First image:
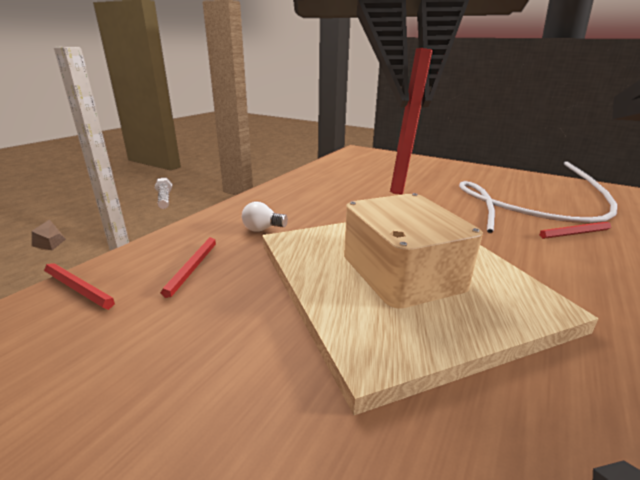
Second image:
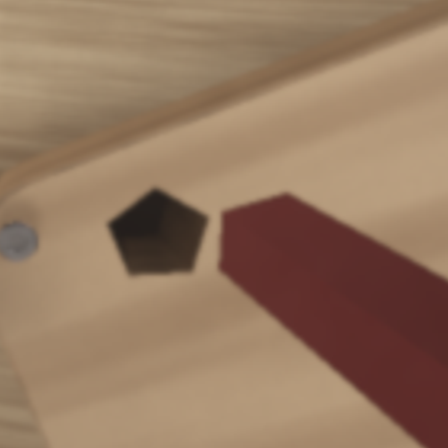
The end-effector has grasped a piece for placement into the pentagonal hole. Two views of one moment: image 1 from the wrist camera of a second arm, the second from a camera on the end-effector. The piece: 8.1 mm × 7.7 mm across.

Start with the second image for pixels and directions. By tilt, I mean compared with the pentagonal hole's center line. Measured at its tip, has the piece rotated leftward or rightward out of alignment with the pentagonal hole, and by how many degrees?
Leftward, 6°
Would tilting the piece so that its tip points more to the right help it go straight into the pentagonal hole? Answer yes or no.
yes
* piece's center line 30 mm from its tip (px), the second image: [414, 343]
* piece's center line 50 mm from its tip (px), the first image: [414, 99]
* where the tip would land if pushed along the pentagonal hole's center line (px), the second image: [223, 214]
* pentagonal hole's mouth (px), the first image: [397, 234]
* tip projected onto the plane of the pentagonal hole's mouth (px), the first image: [392, 229]
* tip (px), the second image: [265, 240]
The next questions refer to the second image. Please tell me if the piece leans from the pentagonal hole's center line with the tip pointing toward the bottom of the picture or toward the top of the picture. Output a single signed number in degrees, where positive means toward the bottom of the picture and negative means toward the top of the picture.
-5
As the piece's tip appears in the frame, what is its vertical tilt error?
Tip tilted up
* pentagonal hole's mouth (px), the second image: [158, 235]
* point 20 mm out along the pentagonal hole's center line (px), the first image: [401, 202]
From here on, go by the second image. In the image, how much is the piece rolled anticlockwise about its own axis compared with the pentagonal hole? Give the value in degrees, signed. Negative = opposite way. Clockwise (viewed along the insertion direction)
-23
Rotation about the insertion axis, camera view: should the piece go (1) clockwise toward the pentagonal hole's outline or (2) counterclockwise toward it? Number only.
2
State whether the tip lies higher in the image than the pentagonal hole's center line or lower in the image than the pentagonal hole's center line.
higher
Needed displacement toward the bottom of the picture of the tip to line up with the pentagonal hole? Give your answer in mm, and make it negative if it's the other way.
+2.3
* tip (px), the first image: [396, 193]
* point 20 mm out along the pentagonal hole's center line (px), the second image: [181, 260]
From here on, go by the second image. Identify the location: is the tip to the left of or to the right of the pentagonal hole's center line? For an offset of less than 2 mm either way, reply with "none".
right
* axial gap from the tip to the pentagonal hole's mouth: 23.2 mm
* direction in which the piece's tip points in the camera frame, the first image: [-0.11, 0.93, 0.36]
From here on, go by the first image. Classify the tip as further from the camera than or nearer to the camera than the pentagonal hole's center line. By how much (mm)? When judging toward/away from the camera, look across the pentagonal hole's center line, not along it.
further, 5.2 mm
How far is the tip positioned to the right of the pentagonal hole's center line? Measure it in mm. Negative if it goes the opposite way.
-3.3
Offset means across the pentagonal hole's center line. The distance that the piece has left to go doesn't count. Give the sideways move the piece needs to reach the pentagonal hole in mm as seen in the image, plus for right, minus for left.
+3.3 mm
